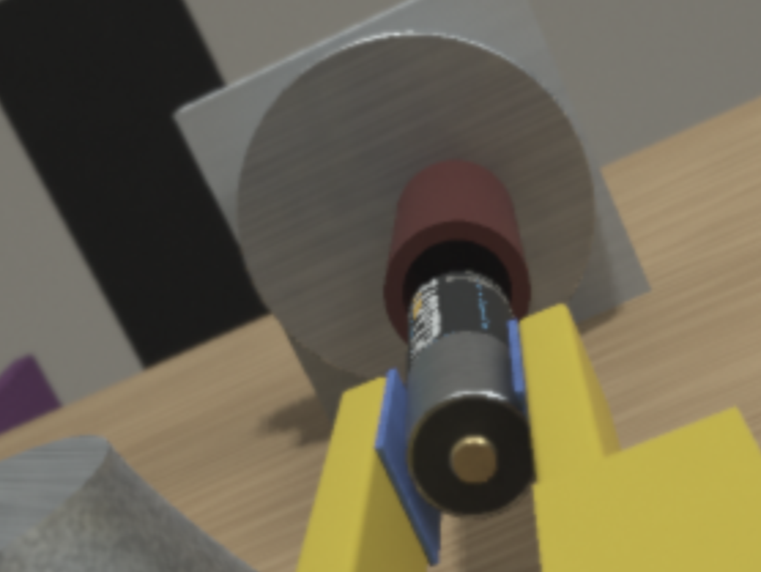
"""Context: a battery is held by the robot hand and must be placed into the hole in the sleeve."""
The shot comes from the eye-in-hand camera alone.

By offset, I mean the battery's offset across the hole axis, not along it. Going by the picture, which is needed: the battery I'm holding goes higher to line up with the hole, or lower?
higher
